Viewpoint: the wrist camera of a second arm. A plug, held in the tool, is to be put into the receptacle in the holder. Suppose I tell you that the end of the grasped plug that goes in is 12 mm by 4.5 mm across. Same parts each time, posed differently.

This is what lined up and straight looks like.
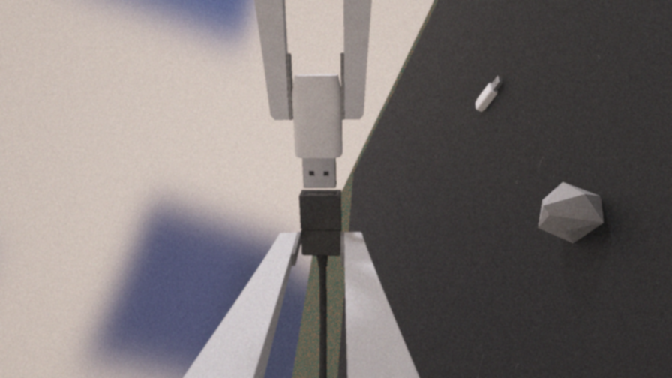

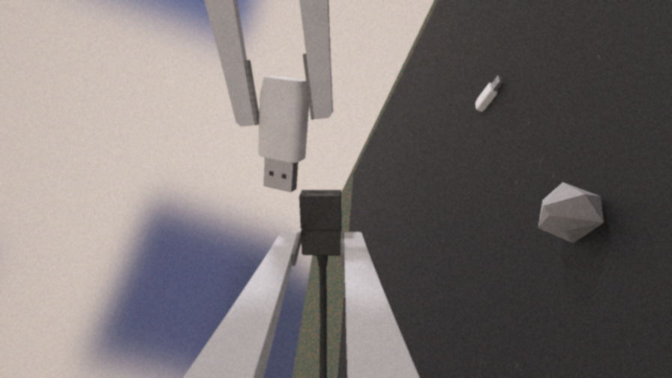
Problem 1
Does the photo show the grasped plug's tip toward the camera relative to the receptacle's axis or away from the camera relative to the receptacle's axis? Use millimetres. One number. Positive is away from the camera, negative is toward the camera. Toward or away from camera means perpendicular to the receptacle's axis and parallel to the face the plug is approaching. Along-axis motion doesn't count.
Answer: 3.1
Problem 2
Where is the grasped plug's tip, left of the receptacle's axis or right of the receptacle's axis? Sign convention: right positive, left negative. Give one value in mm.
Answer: -15.0
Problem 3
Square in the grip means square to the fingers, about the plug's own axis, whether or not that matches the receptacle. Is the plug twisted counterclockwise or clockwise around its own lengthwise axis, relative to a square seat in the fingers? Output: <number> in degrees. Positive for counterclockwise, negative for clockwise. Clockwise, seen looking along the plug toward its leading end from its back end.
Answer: -18.1
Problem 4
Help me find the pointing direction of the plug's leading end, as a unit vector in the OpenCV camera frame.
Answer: [-0.09, 0.94, 0.32]

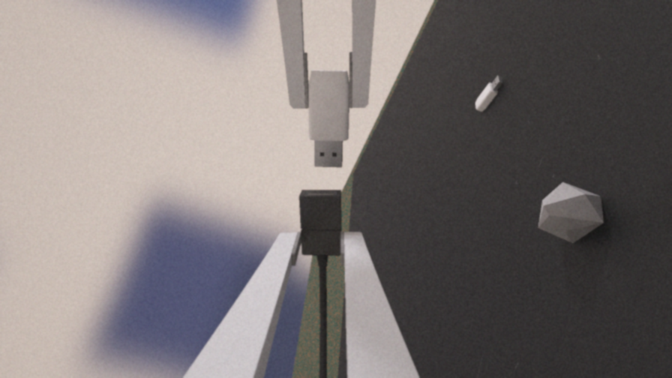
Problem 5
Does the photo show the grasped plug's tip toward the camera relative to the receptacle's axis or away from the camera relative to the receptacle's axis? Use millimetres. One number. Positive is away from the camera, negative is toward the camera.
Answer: 29.6
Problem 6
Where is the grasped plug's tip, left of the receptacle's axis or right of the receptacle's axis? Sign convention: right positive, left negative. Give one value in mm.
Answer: 3.6
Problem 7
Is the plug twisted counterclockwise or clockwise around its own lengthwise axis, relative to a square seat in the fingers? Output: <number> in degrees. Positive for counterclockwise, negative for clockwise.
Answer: 0.0
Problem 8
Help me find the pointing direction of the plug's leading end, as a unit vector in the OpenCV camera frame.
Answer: [-0.01, 0.96, 0.28]

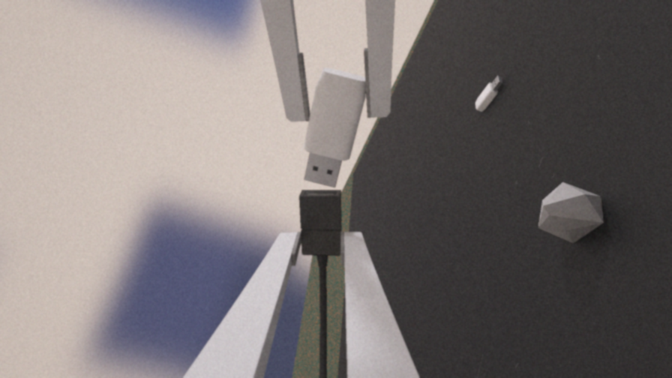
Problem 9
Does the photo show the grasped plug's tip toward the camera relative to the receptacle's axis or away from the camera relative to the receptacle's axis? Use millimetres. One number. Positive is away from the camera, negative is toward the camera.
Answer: 0.0
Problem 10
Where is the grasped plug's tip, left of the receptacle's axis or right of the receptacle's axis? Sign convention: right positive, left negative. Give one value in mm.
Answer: 0.1
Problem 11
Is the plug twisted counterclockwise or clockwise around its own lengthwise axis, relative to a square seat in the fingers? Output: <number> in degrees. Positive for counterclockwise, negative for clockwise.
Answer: -0.8
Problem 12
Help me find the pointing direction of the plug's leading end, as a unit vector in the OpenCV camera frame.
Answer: [-0.22, 0.88, 0.43]

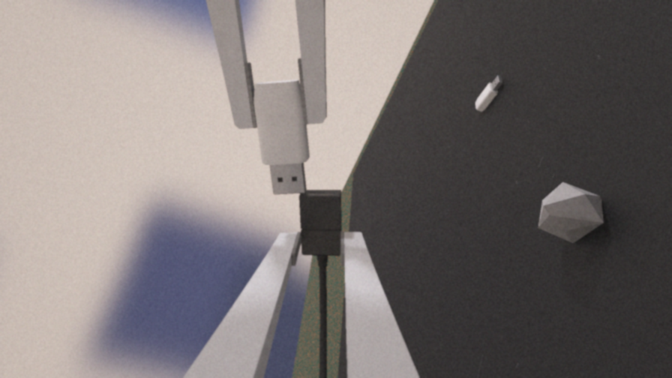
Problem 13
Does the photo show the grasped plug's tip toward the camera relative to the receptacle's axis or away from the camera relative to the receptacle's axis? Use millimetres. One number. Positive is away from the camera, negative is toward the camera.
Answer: 1.0
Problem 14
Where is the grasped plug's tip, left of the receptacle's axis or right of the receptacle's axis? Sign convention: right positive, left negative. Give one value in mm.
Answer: -11.2
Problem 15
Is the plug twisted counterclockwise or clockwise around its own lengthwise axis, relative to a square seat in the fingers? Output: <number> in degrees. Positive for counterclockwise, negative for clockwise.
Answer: 0.0
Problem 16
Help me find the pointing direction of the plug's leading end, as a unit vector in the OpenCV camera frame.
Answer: [0.08, 0.95, 0.30]

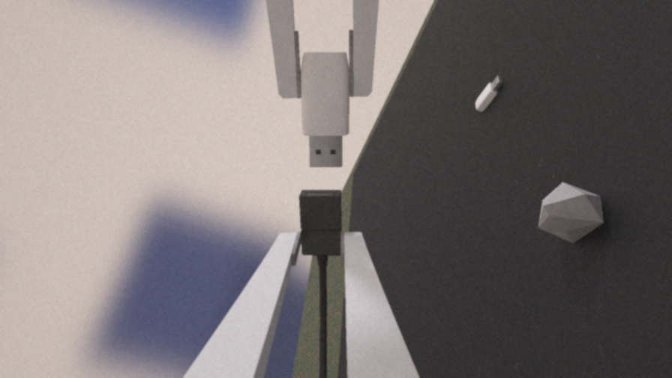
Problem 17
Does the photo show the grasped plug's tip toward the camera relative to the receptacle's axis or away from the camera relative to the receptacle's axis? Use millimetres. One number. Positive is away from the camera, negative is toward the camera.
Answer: 2.1
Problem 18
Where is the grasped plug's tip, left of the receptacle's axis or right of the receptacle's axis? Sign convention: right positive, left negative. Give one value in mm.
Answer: 2.4
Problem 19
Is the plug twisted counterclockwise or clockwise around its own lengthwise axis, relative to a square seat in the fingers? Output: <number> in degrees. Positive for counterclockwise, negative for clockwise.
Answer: -0.2
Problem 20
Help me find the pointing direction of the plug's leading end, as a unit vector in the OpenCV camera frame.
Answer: [0.00, 0.96, 0.28]
